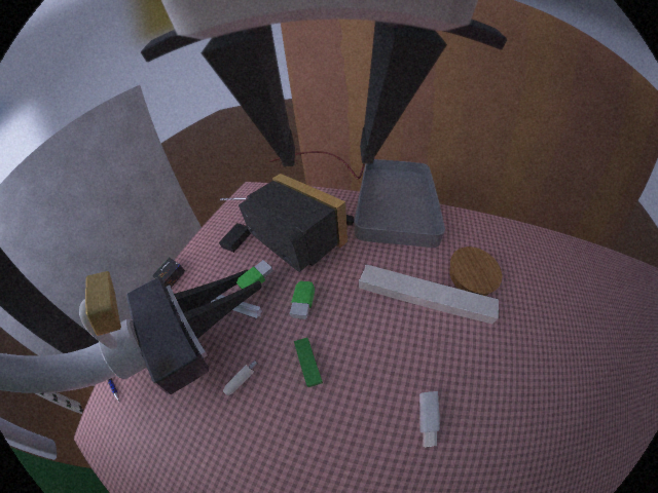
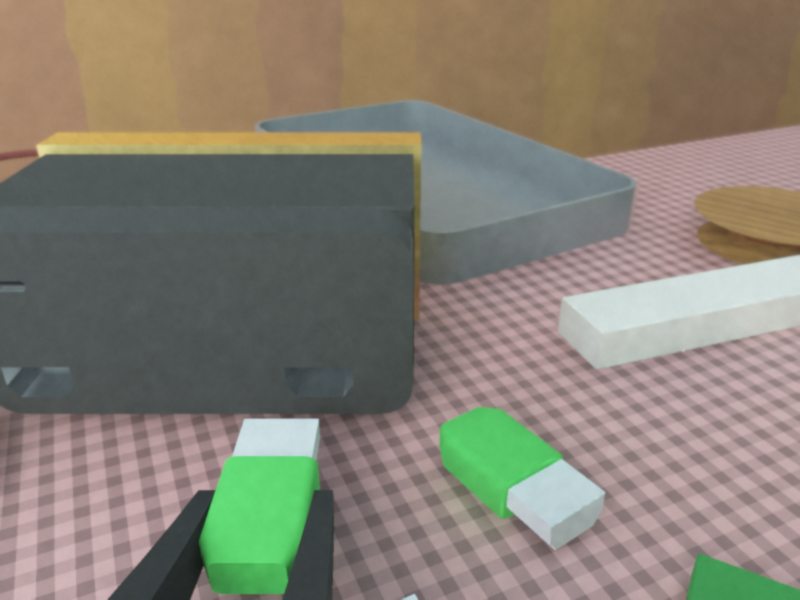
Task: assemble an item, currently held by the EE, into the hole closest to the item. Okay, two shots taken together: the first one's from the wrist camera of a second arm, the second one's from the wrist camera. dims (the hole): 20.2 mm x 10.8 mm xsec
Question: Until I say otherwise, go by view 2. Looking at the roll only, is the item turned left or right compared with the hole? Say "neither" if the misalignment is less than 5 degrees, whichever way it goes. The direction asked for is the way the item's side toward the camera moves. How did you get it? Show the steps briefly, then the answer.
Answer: Across its tip, its midline runs from [246, 433] to [319, 433]
Matched to the hole, that would run from [246, 433] to [319, 433]
So it's rolled about 0°
=> neither

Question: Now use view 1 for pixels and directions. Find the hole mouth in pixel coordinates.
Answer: [286, 257]

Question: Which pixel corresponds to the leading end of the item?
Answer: [268, 266]

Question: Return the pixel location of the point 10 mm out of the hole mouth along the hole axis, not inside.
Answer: [280, 262]

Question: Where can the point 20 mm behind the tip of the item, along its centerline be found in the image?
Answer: [256, 275]

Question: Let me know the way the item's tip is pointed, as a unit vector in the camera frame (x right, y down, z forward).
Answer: [0.68, -0.57, 0.46]

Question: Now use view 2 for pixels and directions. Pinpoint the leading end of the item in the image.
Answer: [283, 433]

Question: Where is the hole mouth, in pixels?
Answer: [319, 382]

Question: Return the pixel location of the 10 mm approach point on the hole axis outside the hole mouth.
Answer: [315, 402]

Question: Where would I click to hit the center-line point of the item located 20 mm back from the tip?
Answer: [270, 487]

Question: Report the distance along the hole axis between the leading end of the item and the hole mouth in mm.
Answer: 24.1 mm

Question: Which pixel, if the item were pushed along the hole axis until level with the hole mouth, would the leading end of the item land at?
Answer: [295, 380]

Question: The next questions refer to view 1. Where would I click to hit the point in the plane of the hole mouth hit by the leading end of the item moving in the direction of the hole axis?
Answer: [282, 255]
